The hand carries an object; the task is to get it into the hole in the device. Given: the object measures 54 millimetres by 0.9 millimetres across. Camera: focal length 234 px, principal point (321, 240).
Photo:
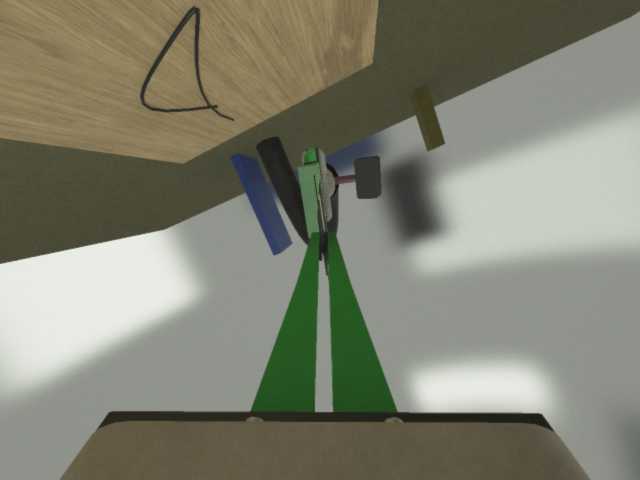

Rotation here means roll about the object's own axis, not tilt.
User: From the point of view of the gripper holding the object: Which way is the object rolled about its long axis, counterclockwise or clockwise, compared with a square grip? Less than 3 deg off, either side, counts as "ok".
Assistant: Counterclockwise
